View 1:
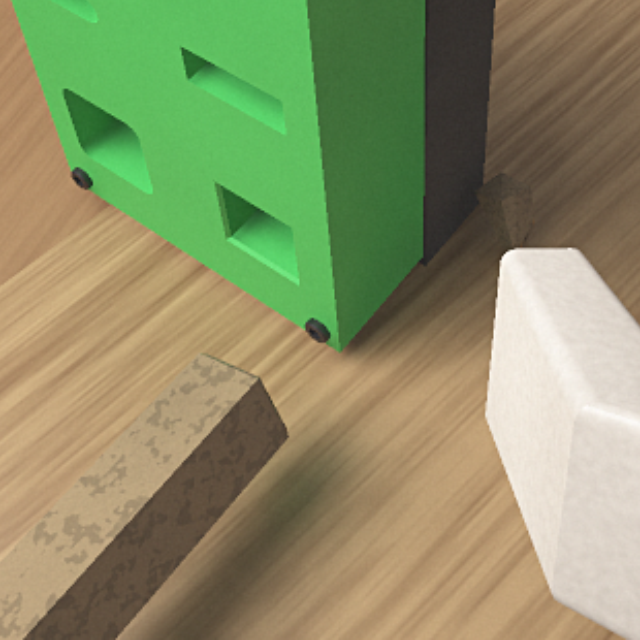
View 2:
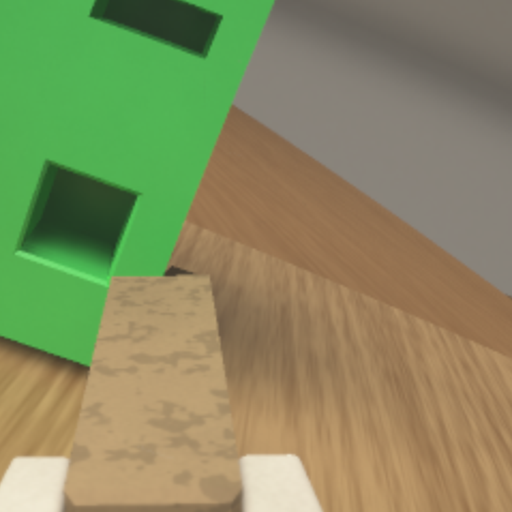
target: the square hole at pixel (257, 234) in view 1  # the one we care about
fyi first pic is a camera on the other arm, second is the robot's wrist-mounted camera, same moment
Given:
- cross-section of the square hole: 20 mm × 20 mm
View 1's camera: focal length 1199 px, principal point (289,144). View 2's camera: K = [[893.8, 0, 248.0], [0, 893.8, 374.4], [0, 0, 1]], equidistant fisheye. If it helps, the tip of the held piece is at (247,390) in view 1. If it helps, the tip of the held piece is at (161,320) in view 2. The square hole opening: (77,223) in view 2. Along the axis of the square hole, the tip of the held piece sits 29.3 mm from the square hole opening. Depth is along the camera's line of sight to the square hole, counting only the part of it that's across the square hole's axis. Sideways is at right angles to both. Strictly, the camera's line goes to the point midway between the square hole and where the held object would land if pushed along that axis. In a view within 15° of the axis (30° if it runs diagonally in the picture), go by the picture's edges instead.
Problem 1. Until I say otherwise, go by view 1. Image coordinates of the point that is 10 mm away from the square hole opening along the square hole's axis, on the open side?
(227,264)
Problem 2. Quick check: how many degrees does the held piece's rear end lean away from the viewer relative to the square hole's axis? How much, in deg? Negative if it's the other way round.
-1
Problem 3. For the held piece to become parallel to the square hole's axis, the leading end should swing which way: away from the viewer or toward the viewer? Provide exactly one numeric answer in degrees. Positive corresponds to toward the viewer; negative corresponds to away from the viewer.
1
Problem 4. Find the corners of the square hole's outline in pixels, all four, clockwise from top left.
(217,185), (289,228), (296,281), (228,239)
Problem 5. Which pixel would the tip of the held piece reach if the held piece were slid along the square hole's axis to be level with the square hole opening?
(334,292)
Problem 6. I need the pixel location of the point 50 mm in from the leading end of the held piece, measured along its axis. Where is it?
(71,585)
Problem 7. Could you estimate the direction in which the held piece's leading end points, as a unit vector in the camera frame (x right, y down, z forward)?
[0.63, -0.61, 0.48]
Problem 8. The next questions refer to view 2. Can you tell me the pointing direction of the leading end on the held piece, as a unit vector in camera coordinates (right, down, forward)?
[-0.08, -0.37, 0.93]
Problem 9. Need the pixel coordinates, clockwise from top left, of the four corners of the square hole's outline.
(48,164), (138,196), (106,282), (18,251)
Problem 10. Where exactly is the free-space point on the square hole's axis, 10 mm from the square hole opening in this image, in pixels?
(71,235)
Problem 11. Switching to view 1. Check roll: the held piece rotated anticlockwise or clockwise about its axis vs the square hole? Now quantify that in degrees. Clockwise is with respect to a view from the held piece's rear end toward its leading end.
anticlockwise, 21°
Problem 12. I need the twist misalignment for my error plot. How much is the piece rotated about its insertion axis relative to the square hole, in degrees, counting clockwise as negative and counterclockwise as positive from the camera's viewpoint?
21°
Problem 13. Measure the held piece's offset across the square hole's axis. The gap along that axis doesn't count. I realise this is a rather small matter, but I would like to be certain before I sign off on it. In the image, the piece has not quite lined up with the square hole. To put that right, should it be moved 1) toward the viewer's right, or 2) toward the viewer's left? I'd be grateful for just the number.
2
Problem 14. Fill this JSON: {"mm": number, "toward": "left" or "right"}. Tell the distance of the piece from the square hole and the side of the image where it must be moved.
{"mm": 20.9, "toward": "left"}
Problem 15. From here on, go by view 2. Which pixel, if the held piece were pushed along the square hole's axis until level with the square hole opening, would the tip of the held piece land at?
(163,275)
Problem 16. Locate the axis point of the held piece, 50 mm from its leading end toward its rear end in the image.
(157,438)
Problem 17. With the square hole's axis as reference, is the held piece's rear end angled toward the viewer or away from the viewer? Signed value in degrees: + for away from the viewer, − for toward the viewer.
-1
